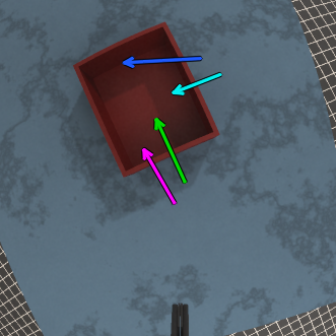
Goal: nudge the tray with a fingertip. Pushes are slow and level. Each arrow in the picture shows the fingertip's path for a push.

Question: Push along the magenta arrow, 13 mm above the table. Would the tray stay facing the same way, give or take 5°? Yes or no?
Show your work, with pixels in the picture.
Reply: The push goes from (174, 202) to (143, 149).
In the picture, it goes mostly up.
The center of mass is at (147, 101).
The push's line passes left of the center of mass.
Pushing up, left of the center of mass, turns it clockwise.
Answer: No
